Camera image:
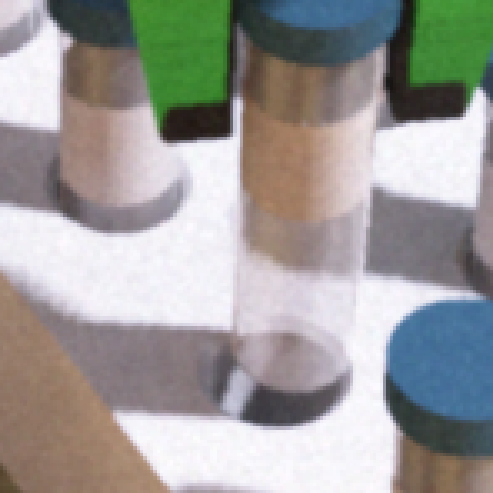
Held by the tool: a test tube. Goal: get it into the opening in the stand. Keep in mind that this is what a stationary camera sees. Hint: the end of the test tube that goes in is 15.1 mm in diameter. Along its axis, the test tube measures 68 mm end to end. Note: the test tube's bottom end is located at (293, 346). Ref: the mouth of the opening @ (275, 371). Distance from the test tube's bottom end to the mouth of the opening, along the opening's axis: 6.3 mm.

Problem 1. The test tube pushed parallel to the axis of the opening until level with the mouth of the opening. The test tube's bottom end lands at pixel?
(291, 381)

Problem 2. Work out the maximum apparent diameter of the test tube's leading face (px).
114 px

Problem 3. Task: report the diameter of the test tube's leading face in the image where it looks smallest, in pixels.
90 px

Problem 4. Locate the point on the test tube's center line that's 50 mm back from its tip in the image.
(311, 73)

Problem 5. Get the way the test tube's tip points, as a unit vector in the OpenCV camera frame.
[0.05, 0.67, 0.74]

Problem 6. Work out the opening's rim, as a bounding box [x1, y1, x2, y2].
[209, 323, 342, 420]

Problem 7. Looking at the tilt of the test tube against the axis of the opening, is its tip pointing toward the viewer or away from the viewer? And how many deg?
away, 6 degrees

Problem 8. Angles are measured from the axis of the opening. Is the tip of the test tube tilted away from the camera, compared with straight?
Yes

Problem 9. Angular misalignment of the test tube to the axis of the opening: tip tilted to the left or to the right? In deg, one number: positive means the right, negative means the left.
-1

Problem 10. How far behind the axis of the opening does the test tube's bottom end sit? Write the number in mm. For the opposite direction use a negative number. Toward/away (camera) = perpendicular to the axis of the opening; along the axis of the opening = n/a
-1.6

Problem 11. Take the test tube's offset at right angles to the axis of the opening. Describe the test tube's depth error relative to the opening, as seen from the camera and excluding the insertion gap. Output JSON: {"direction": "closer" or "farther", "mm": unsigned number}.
{"direction": "closer", "mm": 1.6}

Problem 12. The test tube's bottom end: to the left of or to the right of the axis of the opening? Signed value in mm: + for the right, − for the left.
2.0

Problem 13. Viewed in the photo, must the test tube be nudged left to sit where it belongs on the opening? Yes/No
Yes

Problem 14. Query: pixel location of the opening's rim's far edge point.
(277, 322)
